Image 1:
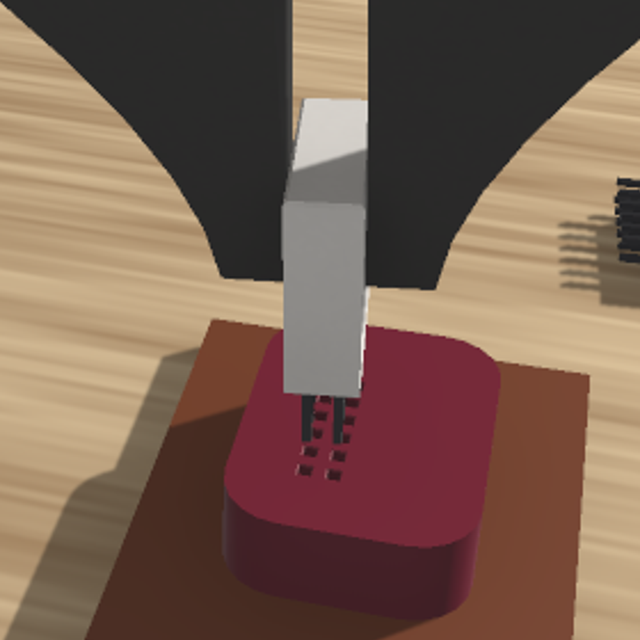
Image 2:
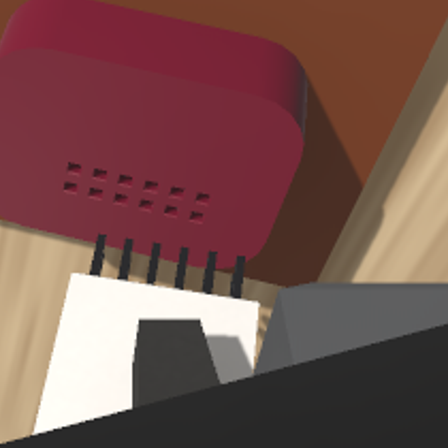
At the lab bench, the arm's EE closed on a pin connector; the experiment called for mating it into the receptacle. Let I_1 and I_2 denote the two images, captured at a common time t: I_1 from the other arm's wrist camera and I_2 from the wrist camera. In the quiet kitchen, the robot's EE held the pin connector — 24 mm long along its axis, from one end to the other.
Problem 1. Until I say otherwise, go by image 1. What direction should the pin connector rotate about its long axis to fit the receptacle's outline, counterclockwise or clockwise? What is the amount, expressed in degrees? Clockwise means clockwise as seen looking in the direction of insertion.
6° clockwise
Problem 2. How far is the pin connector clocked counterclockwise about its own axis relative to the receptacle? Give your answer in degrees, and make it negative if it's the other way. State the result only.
+6
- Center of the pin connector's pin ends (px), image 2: (169, 257)
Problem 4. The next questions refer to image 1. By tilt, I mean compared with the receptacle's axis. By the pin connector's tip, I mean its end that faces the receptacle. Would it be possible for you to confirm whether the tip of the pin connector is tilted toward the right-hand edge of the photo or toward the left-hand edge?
It is tilted toward the right-hand edge.
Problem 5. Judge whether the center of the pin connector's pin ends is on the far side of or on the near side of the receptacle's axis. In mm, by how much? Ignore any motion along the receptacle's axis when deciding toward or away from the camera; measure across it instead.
4.2 mm to the near side
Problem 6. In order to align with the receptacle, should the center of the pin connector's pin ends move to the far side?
Yes
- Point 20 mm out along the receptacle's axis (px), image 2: (101, 351)
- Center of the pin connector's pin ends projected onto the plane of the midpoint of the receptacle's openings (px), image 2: (178, 203)
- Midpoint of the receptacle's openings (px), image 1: (331, 426)
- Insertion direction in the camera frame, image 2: [0.22, -0.73, 0.64]
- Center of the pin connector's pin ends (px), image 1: (327, 391)
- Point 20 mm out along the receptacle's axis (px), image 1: (343, 243)
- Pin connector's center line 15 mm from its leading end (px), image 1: (330, 247)
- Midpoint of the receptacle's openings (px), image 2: (136, 193)
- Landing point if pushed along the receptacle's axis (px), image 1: (323, 456)
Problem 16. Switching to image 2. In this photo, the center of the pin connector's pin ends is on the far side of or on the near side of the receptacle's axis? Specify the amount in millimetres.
0.2 mm to the far side
